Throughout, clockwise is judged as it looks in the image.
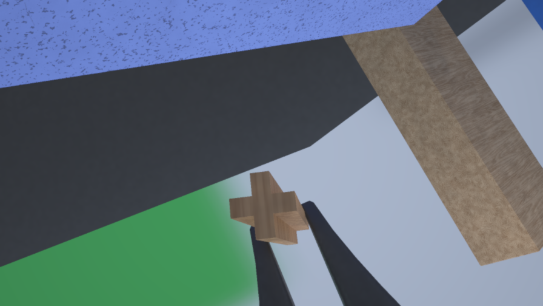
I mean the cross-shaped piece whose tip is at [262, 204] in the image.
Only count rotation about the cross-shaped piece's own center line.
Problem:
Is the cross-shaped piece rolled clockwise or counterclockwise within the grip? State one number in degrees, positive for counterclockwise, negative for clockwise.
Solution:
-16.6
